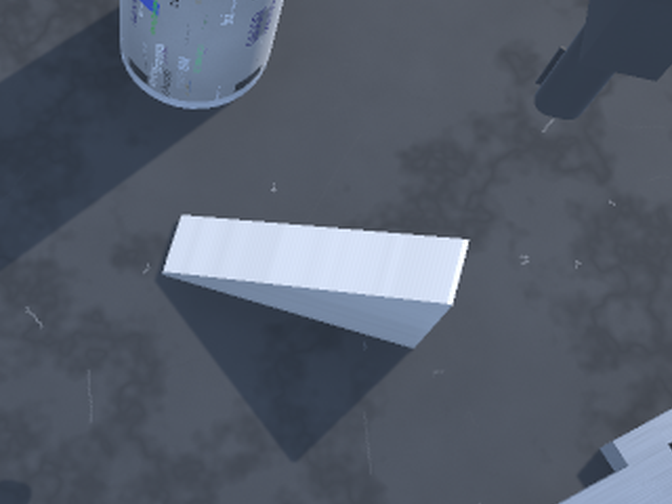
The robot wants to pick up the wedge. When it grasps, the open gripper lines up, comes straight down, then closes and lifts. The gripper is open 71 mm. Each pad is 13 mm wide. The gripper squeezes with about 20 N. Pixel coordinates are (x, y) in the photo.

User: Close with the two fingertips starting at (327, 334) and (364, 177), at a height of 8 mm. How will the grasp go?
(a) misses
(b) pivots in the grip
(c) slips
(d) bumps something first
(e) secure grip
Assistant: e
